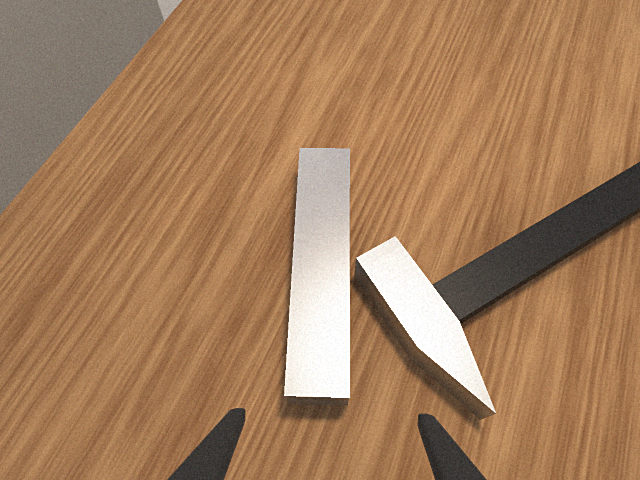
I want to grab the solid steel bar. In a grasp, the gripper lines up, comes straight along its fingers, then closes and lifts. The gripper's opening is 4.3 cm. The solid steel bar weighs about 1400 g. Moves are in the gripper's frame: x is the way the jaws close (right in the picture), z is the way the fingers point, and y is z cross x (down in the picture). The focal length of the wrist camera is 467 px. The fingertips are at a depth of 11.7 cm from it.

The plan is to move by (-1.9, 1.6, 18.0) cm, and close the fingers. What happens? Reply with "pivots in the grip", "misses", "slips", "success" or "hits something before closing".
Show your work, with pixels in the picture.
Open fingertips: (269, 294) and (336, 296)
Their height above the table: 0.8 cm
Way in: a finger hits the solid steel bar at (337, 311).
Answer: hits something before closing

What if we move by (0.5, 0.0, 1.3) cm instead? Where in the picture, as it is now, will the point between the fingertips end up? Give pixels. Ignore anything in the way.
(351, 394)

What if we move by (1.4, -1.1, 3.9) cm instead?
(375, 328)

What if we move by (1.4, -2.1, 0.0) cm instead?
(389, 337)

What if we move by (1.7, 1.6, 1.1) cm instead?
(393, 453)

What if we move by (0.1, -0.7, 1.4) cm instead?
(334, 369)

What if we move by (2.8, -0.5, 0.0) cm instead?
(443, 403)

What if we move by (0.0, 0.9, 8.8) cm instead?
(332, 334)
